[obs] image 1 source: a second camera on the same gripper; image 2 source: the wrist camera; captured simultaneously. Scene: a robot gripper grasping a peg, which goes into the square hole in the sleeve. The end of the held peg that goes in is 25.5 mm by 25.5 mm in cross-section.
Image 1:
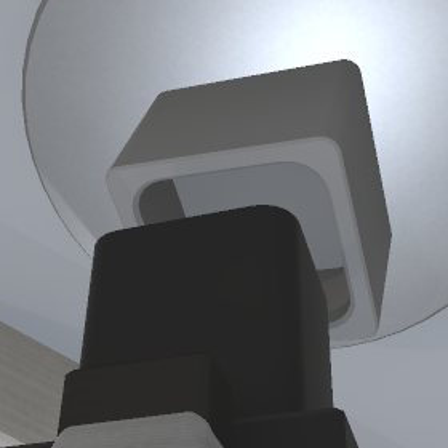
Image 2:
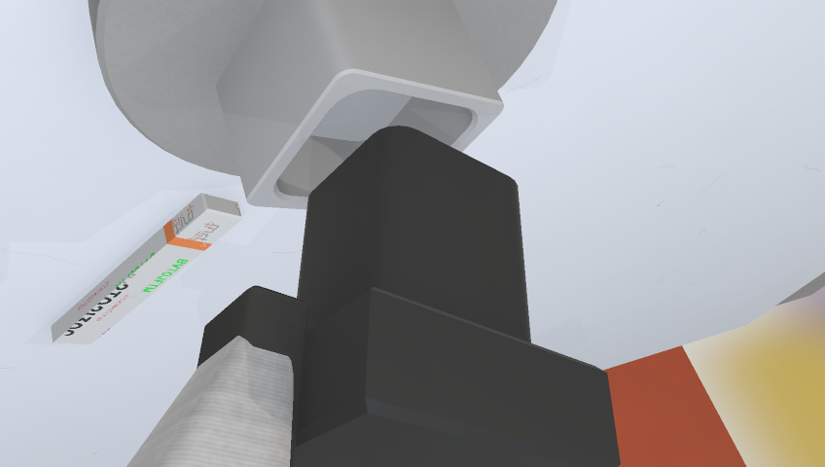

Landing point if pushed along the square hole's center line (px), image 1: (230, 243)
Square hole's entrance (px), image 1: (244, 257)
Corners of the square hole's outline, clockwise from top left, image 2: (350, 87), (485, 114), (396, 206), (267, 197)

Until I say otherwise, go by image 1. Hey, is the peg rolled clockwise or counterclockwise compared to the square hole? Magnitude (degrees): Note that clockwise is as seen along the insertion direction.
Clockwise, 1 deg
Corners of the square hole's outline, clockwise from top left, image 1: (127, 187), (317, 160), (355, 324), (185, 336)
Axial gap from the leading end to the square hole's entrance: 8 mm

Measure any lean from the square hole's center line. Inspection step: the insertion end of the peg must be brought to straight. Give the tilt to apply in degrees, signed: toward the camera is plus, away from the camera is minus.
-13°
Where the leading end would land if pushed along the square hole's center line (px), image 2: (394, 152)
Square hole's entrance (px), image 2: (376, 156)
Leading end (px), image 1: (215, 280)

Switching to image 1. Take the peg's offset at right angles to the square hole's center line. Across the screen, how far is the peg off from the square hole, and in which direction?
3 mm to the left

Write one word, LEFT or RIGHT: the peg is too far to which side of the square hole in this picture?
LEFT
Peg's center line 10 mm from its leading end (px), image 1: (214, 347)
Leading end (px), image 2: (411, 196)
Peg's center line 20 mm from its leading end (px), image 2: (409, 314)

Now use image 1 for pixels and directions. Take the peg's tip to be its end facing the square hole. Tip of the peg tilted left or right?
Left

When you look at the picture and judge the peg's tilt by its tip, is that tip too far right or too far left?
The tip is too far left.
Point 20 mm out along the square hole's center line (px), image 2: (418, 266)
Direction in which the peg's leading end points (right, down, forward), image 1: [0.01, -0.84, 0.55]
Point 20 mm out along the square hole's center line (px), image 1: (209, 354)

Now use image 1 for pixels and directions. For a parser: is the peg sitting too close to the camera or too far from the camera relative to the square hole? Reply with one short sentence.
It is too close to the camera.
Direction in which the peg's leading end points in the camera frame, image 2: [0.01, -0.84, 0.55]
